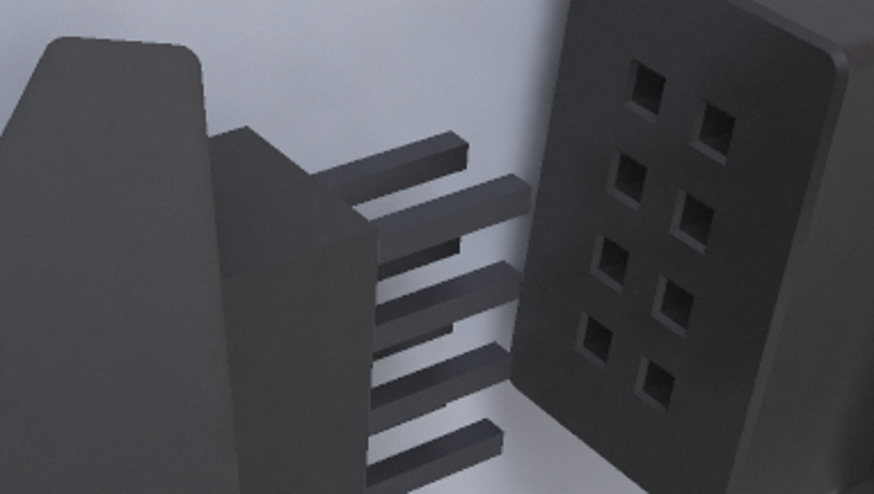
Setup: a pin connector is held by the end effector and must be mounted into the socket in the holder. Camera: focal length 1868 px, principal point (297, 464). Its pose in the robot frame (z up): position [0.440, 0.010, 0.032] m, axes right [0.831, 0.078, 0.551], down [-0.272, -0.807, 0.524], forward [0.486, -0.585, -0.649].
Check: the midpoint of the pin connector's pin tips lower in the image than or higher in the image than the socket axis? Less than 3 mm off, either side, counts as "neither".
neither

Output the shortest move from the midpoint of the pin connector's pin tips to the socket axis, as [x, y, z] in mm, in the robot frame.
[0.0, 3.0, 3.4]

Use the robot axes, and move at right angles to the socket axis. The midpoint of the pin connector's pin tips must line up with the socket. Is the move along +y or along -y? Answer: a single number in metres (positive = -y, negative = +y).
-0.0030

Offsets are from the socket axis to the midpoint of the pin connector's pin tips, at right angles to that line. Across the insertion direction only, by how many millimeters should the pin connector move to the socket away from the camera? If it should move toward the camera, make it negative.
-4.6 mm

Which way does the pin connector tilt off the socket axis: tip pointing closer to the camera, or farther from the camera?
closer

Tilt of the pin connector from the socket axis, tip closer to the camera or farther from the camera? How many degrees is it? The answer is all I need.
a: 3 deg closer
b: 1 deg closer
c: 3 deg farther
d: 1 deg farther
a

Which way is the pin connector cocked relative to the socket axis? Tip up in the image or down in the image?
up

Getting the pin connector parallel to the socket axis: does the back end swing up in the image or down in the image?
up

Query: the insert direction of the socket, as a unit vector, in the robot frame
[1.00, 0.00, 0.00]
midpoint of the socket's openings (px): (649, 242)
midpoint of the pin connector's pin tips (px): (477, 297)
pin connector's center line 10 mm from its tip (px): (320, 354)
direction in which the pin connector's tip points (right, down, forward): [0.84, -0.33, 0.44]
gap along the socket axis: 0.0084 m
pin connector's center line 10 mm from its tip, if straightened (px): (321, 342)
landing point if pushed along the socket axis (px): (597, 262)
